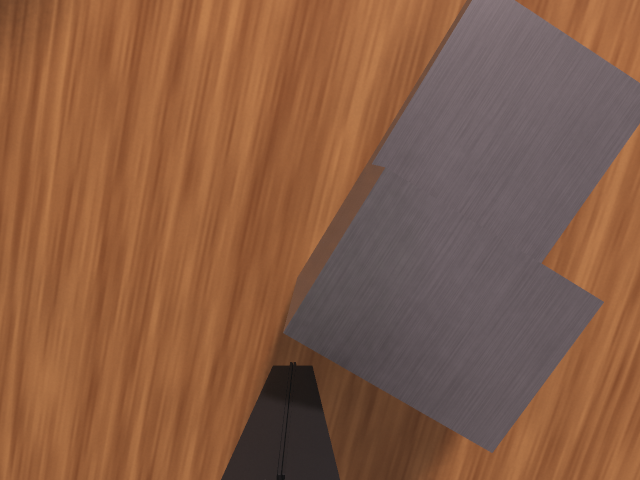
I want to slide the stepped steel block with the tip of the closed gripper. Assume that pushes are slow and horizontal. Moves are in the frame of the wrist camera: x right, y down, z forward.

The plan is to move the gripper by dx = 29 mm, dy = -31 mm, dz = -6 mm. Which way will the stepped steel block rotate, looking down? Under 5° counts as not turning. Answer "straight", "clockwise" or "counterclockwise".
straight

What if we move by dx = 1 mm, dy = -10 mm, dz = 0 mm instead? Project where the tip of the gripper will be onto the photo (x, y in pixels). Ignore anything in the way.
(299, 351)

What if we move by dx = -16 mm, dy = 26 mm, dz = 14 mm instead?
(244, 455)

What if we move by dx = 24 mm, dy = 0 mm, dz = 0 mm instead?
(379, 385)
